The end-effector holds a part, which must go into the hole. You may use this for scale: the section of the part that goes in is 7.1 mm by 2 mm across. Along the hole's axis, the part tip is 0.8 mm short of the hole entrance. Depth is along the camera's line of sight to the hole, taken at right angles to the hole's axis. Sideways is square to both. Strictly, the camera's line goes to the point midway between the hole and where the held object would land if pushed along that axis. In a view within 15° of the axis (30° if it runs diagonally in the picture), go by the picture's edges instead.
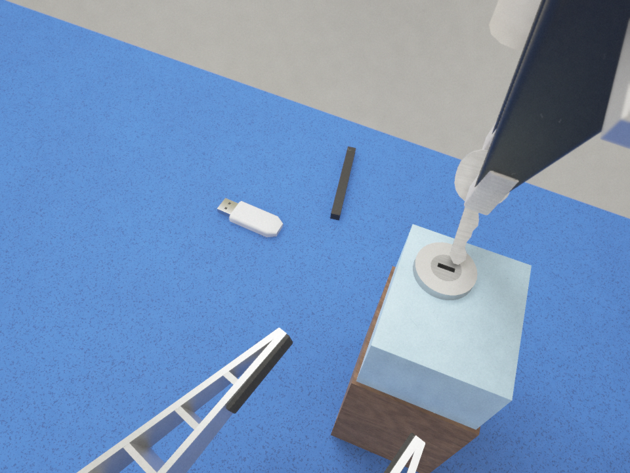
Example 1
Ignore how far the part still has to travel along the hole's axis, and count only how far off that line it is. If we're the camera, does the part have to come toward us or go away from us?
toward us

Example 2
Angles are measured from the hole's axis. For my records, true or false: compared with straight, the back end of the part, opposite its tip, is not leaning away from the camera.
False

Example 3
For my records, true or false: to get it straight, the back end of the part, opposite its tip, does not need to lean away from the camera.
True

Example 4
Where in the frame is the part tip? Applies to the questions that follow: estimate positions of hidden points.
(455, 263)

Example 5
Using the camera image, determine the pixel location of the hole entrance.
(446, 267)

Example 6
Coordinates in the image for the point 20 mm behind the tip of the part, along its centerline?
(470, 218)

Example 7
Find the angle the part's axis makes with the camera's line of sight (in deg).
72°

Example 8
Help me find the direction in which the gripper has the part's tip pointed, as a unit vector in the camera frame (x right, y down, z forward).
[-0.20, 0.92, 0.34]

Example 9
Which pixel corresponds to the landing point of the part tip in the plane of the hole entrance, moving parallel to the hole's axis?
(455, 264)

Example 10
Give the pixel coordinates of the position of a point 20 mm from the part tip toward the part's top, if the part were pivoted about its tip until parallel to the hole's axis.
(471, 235)
